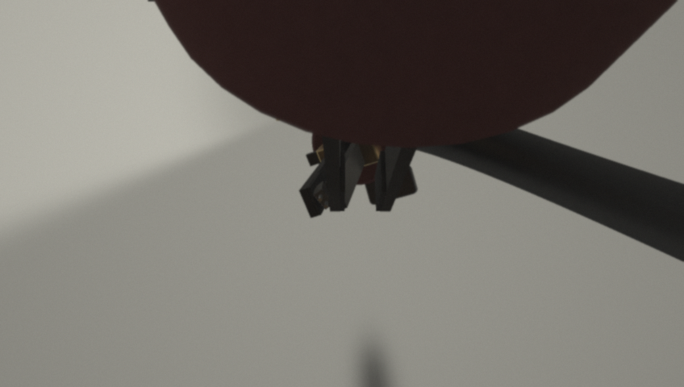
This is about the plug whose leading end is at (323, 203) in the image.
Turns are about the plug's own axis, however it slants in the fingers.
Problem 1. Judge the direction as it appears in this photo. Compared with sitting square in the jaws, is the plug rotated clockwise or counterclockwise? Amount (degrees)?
18° counterclockwise
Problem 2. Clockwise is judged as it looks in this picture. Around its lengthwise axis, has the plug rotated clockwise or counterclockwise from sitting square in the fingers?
counterclockwise
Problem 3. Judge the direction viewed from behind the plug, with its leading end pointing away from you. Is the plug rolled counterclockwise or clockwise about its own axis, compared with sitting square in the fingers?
clockwise
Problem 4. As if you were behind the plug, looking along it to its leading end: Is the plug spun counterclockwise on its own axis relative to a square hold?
no
